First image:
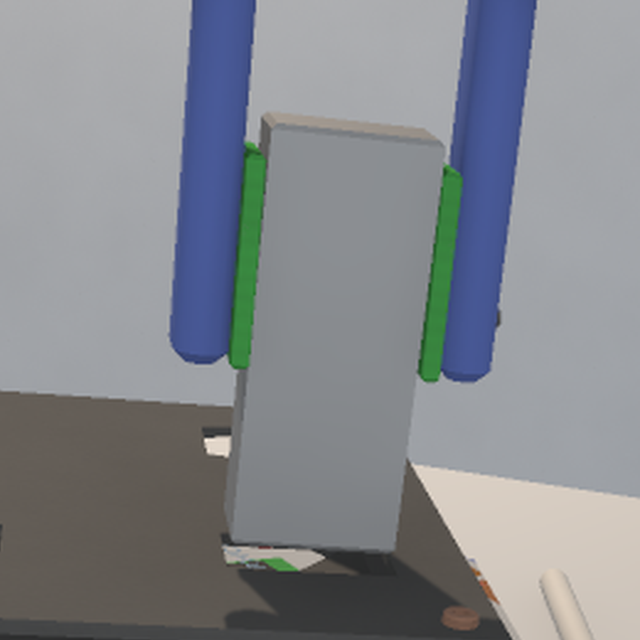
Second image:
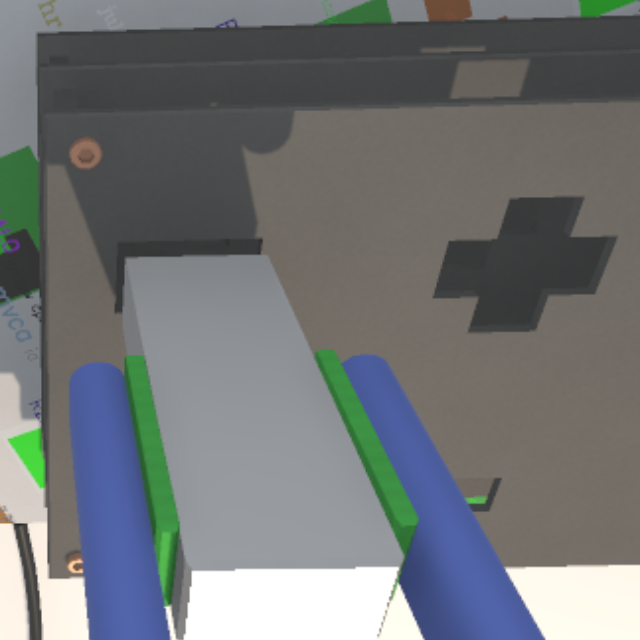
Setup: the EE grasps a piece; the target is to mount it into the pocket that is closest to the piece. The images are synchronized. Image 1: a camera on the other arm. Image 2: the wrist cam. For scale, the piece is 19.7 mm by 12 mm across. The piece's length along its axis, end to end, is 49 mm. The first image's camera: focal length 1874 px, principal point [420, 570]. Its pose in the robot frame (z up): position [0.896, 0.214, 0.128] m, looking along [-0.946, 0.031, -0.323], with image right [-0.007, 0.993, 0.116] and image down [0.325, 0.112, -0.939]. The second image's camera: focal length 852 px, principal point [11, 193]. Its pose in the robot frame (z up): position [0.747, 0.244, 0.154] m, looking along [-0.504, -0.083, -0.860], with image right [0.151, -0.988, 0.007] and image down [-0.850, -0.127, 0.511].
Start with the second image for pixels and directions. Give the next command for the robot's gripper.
It's lined up and straight, so slide it straight in.
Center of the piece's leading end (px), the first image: [307, 534]
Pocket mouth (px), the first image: [307, 554]
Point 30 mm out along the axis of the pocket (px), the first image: [331, 314]
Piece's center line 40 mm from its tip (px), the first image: [343, 207]
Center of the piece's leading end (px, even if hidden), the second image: [192, 287]
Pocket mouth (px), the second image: [186, 277]
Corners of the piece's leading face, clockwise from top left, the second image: [129, 258], [261, 255], [252, 315], [126, 318]
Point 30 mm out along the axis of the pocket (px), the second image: [234, 431]
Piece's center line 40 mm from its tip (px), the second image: [262, 522]
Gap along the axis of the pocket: 2.6 mm
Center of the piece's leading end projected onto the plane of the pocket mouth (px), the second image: [188, 276]
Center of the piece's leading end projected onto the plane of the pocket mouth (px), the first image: [305, 554]
